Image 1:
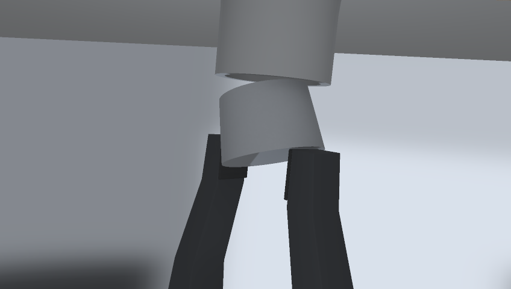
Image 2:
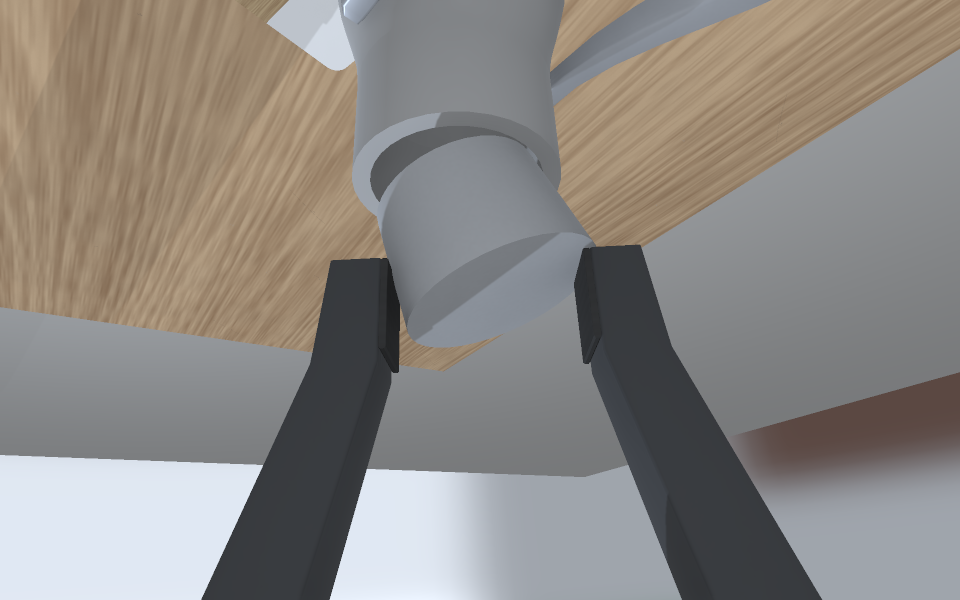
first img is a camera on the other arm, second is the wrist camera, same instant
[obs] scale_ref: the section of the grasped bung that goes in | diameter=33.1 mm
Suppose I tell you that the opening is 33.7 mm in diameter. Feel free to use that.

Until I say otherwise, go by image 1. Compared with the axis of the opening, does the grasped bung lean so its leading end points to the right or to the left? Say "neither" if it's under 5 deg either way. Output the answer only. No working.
left
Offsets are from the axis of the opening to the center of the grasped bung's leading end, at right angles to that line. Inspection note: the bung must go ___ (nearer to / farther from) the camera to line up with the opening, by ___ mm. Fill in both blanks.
Farther from, 2.6 mm
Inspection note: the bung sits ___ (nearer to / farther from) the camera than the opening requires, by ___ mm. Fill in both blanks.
Nearer to, 2.6 mm
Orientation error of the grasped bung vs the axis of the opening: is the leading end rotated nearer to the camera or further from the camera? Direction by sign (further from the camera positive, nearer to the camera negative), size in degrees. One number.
+15
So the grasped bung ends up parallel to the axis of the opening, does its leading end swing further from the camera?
no
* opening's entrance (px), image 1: x=272, y=80
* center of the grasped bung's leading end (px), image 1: x=263, y=94
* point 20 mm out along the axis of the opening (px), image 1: x=267, y=136
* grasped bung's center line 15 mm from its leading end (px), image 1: x=270, y=137
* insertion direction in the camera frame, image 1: [0.09, -0.99, -0.10]
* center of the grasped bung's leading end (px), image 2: x=457, y=197
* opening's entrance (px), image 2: x=457, y=184
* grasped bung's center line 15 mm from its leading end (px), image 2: x=488, y=262
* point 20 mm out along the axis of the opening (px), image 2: x=460, y=275
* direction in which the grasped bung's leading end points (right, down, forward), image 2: [-0.38, -0.84, 0.40]
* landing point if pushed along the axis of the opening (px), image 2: x=456, y=173
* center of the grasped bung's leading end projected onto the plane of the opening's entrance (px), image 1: x=265, y=79
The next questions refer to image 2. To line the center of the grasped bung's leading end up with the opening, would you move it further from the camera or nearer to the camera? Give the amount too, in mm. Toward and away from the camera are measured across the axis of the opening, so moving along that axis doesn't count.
3.7 mm further
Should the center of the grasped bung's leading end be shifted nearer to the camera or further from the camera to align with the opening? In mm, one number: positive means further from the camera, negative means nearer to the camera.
+3.7
